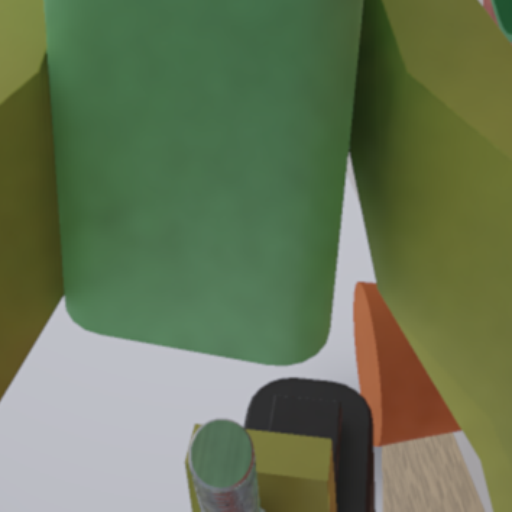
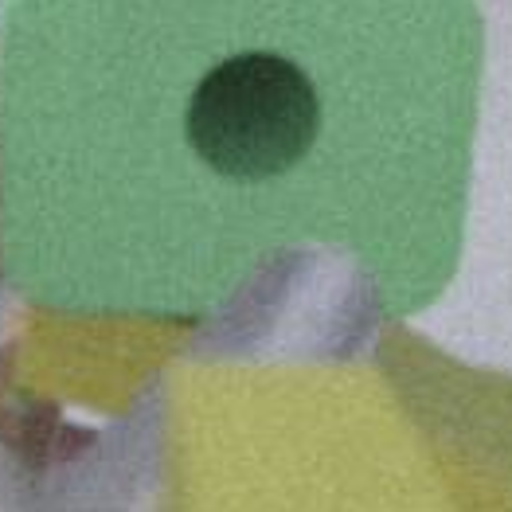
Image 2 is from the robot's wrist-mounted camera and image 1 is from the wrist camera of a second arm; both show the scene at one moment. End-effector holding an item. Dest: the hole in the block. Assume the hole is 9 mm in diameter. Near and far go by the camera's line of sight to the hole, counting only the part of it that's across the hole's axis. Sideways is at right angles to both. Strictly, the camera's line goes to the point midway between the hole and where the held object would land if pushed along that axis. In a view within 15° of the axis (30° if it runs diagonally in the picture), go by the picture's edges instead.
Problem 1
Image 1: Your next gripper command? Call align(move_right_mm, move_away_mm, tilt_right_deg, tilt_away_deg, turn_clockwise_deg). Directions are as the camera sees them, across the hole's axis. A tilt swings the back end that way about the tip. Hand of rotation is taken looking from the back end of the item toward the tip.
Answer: align(-3.0, 0.5, -4, -21, 0)
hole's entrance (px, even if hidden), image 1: (197, 235)
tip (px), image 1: (221, 452)
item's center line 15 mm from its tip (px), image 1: (227, 491)
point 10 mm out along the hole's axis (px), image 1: (196, 311)
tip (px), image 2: (312, 308)
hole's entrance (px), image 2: (253, 117)
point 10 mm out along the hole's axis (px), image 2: (271, 155)
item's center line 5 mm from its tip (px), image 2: (289, 336)
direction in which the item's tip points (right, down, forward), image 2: [0.39, -0.35, 0.85]
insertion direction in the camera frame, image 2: [0.03, -0.38, 0.92]
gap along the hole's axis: 30.7 mm
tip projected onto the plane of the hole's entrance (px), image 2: (249, 162)
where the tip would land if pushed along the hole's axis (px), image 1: (227, 239)
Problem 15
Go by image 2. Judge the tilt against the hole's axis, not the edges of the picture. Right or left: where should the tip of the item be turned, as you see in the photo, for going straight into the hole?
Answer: left
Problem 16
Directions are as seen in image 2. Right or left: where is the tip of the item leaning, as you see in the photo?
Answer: right
